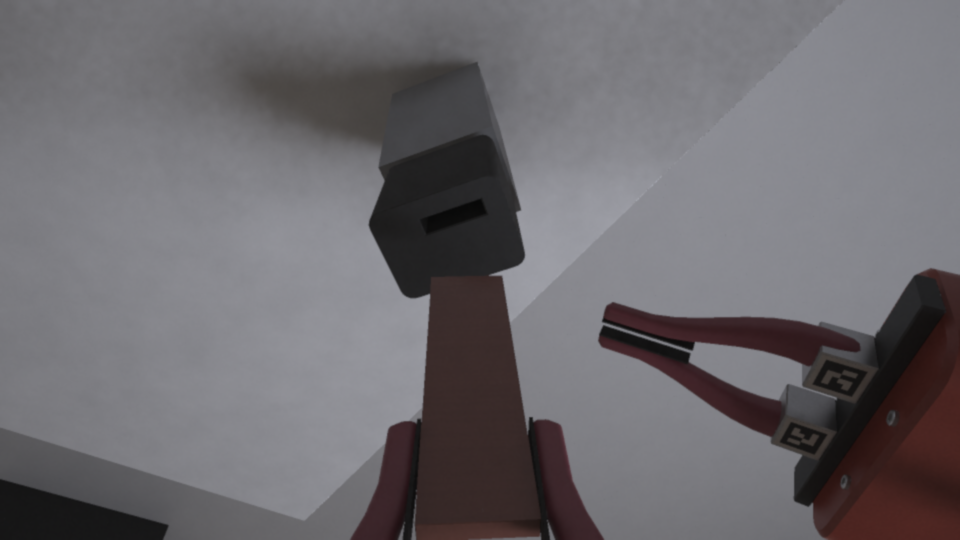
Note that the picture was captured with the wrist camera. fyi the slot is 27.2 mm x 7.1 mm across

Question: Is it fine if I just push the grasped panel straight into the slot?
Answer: No. Twist the grasped panel 19.3° counterclockwise, as seen from its back end. Move the grasped panel 5.9 mm left and 10.0 mm toward the camera. Then guide it straight in.
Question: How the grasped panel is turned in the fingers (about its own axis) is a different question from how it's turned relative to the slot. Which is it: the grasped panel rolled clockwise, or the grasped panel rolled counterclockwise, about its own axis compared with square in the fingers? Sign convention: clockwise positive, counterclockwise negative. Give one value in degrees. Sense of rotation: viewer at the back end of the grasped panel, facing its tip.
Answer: 0.0
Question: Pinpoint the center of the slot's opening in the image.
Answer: (452, 217)
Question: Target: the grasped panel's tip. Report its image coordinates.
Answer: (466, 282)
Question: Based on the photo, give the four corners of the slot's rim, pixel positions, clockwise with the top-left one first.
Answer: (419, 219), (480, 198), (486, 214), (425, 234)
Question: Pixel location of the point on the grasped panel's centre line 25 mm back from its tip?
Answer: (468, 322)
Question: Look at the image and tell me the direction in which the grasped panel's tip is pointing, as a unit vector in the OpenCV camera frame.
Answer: [-0.04, -0.49, 0.87]
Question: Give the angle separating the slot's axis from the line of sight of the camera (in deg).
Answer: 23.1
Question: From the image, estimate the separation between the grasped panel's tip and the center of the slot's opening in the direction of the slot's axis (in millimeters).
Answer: 37.0
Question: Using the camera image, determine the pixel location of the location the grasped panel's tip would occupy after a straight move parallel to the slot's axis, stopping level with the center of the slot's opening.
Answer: (466, 239)
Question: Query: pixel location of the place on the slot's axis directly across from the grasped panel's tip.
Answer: (450, 257)
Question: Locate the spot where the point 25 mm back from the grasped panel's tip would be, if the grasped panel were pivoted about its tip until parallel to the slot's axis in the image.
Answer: (467, 321)
